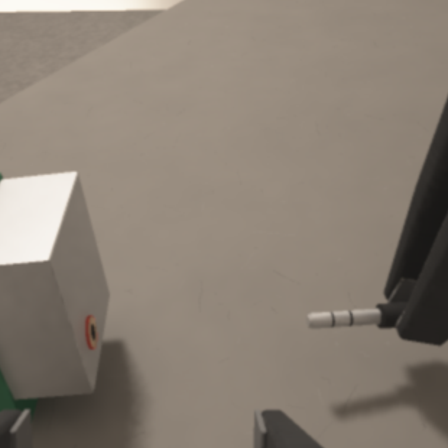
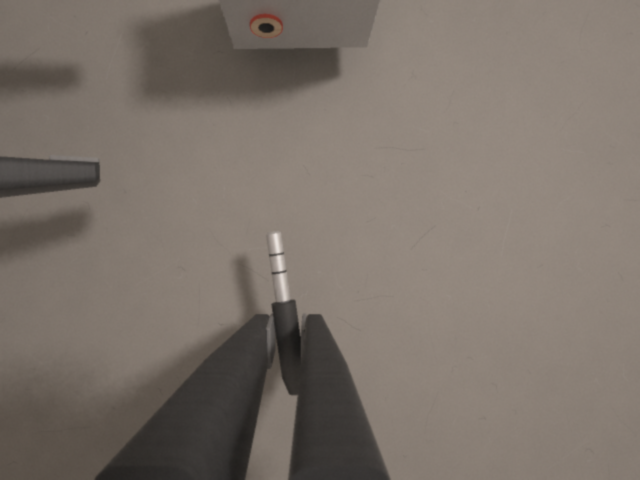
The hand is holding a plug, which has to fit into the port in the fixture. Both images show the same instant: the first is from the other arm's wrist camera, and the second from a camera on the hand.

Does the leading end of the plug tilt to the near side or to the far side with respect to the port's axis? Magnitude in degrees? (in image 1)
9 degrees to the near side

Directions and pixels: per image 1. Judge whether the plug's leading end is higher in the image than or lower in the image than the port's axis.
lower

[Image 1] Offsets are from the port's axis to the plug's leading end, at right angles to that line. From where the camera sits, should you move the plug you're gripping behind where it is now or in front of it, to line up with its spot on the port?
In front

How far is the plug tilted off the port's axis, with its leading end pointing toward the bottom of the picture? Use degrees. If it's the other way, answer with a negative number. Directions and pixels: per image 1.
-1
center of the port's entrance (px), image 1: [93, 332]
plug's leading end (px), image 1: [307, 321]
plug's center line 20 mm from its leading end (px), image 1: [356, 318]
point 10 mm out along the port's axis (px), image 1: [117, 330]
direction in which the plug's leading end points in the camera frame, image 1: [-0.99, 0.06, -0.09]
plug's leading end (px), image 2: [273, 231]
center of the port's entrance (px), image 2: [266, 28]
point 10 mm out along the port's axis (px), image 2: [267, 50]
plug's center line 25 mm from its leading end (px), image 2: [281, 290]
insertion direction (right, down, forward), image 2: [-0.04, -1.00, 0.08]
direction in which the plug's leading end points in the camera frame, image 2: [-0.14, -0.99, -0.04]
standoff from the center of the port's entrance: 86.9 mm
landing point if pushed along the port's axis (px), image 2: [267, 33]
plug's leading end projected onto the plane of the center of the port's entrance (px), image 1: [95, 339]
